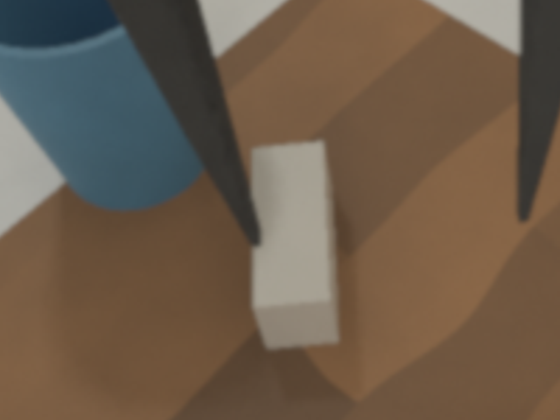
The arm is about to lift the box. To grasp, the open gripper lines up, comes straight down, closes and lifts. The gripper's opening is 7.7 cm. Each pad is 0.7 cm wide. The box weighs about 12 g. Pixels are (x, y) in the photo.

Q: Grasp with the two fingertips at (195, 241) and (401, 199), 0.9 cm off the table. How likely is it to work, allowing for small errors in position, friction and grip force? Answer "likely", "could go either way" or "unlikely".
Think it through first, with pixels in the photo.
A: Way in: clear.
The fingers overlap it by 2.0 cm from their tips.
Width at the pads: 2.6 cm
Once gripped, the pads press on it about 10° from head-on.
Weight: about 12 g
Center of mass: (295, 243), 1.4 cm horizontally from the middle of where it's gripped
The pads can hold that.
Answer: likely
